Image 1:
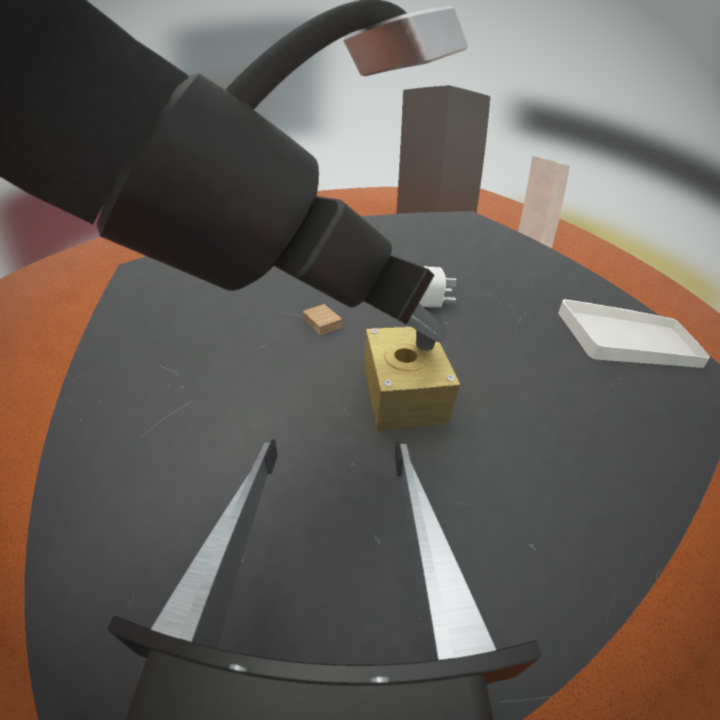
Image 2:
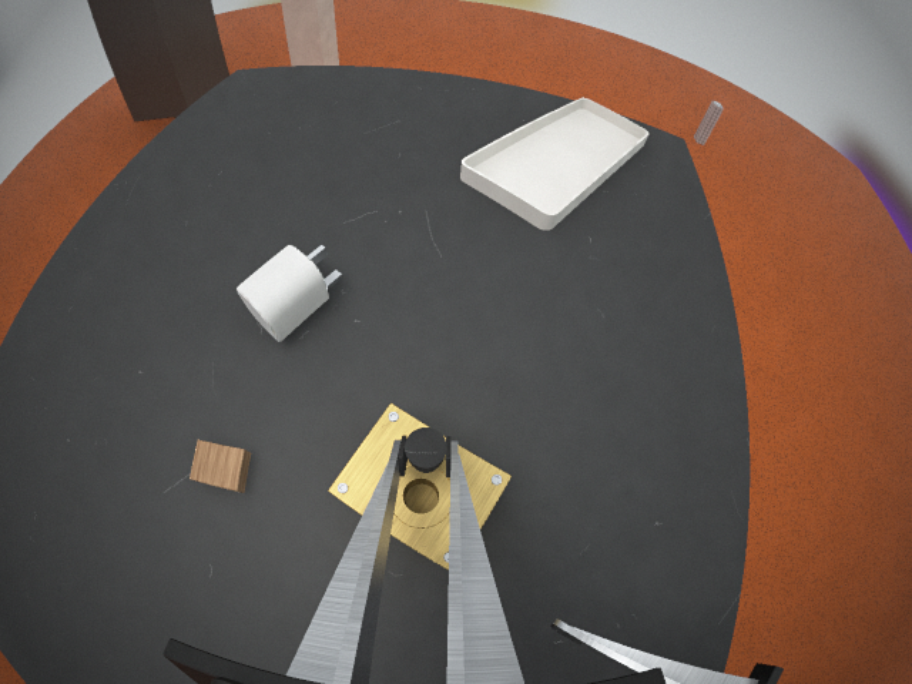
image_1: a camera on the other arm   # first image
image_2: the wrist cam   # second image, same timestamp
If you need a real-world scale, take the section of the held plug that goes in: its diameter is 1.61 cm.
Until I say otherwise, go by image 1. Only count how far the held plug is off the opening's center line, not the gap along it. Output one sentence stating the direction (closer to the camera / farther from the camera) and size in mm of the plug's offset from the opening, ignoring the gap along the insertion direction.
The plug is 12.1 mm farther from the camera.
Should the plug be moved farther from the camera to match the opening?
No
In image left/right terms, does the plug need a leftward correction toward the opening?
Yes
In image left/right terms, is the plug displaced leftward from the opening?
No
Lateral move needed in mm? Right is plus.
-12.3 mm
